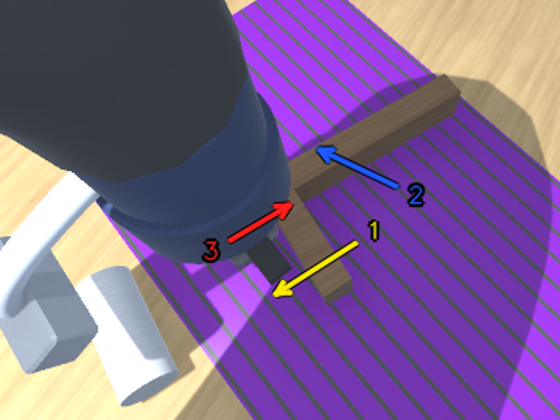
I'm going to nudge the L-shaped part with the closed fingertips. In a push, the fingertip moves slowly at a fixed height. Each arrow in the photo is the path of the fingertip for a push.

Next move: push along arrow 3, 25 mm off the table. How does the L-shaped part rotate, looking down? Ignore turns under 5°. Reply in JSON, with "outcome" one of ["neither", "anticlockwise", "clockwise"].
{"outcome": "neither"}
